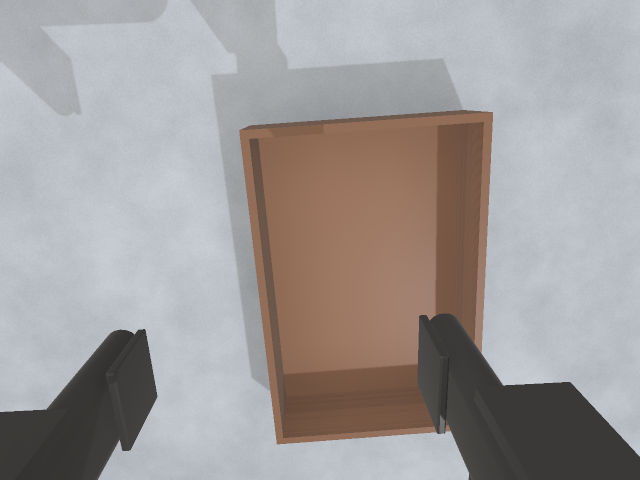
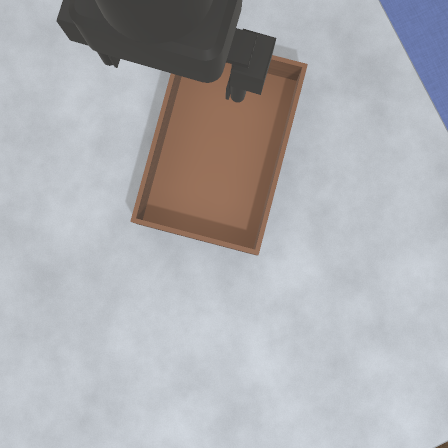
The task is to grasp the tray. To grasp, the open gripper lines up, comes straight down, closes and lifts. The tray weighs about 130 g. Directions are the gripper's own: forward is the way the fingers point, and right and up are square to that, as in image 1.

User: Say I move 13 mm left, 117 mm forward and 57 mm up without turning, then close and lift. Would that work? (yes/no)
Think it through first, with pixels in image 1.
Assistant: Open fingertips: (185, 136) and (340, 130)
Their height above the table: 10 mm
Way in: a finger hits the tray at (347, 128).
Answer: no

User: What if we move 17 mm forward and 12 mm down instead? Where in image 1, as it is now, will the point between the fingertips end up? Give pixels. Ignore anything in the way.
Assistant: (290, 360)

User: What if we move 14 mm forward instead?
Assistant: (287, 332)
